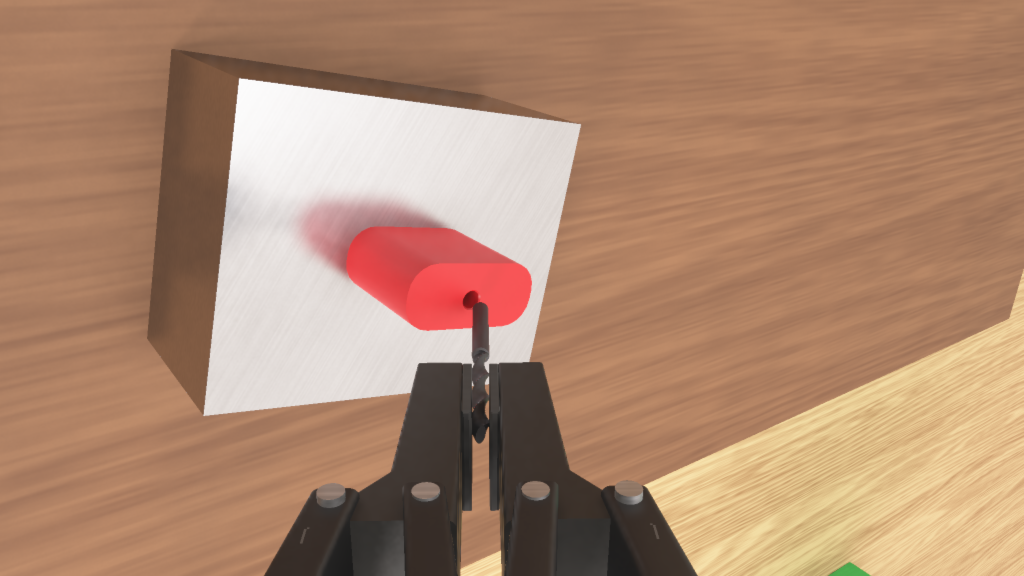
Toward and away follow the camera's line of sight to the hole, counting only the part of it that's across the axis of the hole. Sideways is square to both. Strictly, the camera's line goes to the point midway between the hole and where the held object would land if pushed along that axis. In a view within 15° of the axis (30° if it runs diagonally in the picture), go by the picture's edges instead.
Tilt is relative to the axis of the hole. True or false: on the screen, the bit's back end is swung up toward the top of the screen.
False
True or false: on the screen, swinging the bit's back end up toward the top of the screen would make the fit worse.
False
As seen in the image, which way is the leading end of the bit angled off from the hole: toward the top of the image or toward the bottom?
top
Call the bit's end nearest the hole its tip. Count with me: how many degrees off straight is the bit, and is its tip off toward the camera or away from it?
29 degrees, away from the camera.
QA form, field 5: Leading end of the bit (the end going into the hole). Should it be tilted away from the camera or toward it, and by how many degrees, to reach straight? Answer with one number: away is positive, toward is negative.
-29°
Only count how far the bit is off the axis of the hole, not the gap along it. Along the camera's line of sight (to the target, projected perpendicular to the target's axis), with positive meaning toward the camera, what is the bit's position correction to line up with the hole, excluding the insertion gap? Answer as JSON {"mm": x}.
{"mm": 1}
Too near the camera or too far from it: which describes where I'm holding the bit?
Too far from it.
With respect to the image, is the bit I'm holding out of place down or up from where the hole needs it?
down
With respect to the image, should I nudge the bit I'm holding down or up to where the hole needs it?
up
